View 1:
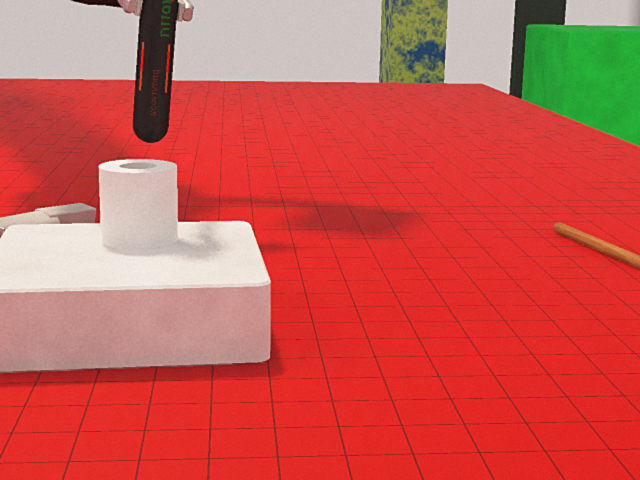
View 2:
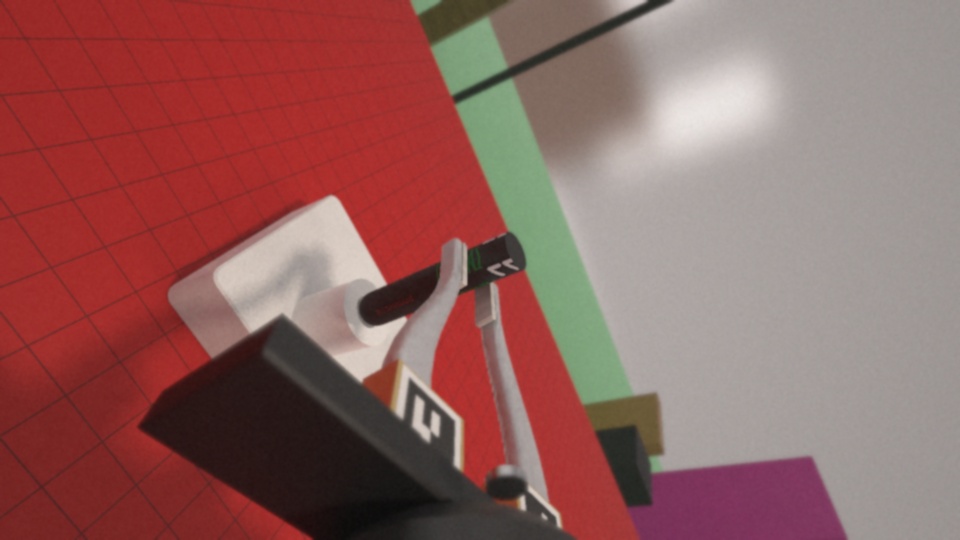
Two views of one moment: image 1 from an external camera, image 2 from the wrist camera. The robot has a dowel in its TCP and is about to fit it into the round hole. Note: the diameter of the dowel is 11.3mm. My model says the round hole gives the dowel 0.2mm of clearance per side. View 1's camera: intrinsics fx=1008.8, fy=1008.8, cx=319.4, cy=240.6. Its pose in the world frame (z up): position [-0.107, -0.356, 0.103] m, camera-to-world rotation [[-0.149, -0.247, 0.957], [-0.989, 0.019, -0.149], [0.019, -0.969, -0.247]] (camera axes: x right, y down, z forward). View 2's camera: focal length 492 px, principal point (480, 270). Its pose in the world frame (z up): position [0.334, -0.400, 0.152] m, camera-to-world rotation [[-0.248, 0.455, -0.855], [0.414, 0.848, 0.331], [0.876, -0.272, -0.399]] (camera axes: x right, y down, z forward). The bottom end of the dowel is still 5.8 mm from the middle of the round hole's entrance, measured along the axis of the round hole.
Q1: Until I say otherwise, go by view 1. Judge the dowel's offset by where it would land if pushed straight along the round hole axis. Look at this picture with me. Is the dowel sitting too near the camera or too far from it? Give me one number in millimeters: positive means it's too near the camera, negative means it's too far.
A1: -9 mm
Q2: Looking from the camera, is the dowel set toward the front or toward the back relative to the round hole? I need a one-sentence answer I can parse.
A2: It is set toward the back.
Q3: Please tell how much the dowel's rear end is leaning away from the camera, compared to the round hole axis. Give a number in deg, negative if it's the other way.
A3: +1
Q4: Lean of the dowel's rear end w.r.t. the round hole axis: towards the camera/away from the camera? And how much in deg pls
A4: away, 1°
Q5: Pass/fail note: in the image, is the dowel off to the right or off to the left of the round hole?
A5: Off to the right
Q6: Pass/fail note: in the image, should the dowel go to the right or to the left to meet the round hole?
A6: To the left
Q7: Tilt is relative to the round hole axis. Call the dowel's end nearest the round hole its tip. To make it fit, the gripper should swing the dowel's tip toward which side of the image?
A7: Right
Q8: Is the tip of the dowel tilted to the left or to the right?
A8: The tip is tilted to the left.
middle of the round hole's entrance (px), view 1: (137, 165)
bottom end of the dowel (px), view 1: (149, 142)
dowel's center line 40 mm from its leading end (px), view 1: (158, 13)
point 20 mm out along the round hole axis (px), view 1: (136, 100)
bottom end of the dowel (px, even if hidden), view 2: (364, 313)
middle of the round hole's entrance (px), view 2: (368, 311)
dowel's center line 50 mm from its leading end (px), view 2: (495, 259)
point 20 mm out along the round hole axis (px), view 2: (415, 297)
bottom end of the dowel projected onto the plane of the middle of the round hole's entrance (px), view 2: (350, 317)
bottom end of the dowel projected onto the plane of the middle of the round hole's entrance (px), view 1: (149, 160)
